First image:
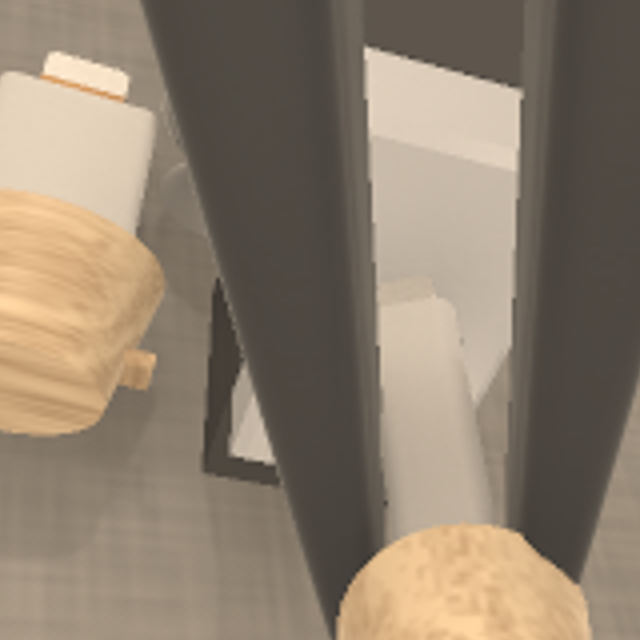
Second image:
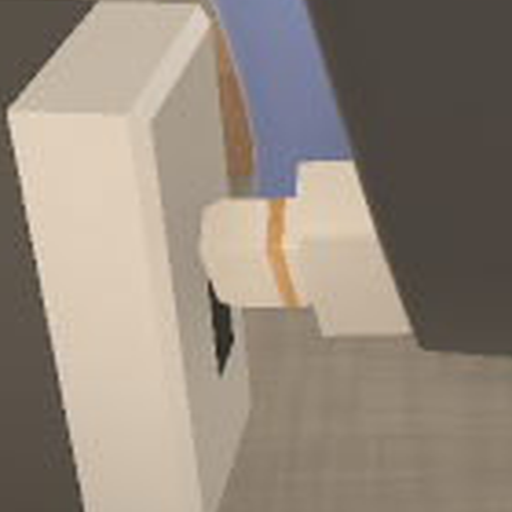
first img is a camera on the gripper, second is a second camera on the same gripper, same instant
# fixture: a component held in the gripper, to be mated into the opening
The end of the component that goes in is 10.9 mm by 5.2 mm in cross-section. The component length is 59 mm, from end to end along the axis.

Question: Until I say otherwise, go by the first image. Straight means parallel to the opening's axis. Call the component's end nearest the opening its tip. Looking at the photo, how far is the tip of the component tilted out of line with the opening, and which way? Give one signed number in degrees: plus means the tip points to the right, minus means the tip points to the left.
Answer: -4°
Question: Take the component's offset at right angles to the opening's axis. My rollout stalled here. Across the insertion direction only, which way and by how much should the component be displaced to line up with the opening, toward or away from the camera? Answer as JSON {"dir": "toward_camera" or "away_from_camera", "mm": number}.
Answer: {"dir": "away_from_camera", "mm": 8.9}
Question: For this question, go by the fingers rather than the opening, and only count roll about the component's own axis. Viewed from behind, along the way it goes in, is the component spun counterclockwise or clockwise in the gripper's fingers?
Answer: counterclockwise
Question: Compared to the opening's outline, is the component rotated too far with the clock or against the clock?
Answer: against
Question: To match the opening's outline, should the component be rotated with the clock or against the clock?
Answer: with
